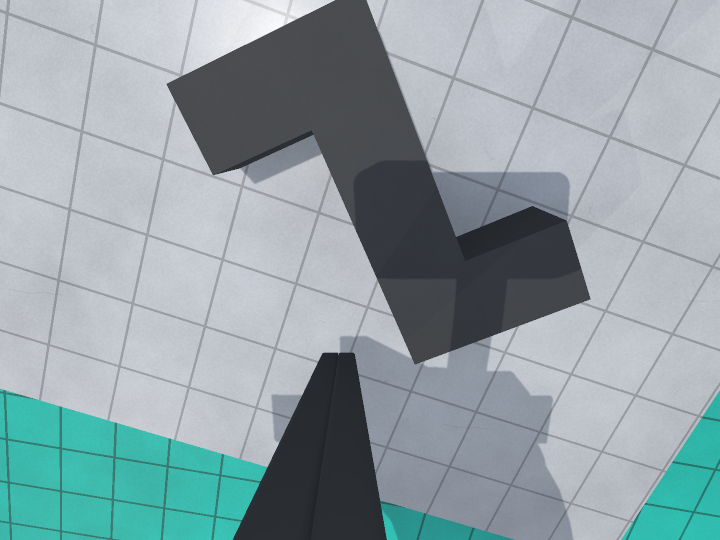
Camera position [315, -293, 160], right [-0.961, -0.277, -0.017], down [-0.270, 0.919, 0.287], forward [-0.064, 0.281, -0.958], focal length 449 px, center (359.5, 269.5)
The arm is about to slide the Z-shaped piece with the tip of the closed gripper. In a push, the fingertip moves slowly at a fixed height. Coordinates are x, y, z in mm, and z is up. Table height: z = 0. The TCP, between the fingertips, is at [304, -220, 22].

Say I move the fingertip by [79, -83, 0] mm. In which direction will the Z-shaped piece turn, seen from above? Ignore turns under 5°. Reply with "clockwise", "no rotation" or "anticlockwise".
clockwise

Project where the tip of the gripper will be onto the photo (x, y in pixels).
[145, 29]

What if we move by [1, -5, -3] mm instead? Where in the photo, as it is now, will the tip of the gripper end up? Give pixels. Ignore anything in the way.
[339, 343]

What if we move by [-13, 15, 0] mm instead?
[362, 407]
